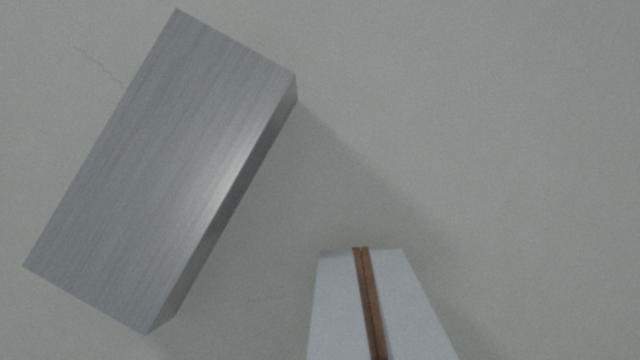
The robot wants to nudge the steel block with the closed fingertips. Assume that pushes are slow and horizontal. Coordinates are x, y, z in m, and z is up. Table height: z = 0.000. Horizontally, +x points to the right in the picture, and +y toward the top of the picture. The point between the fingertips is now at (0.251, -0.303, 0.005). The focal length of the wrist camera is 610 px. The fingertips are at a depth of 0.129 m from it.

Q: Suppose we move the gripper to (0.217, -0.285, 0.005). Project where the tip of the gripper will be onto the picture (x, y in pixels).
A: (198, 186)

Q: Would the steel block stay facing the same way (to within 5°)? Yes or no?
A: Yes
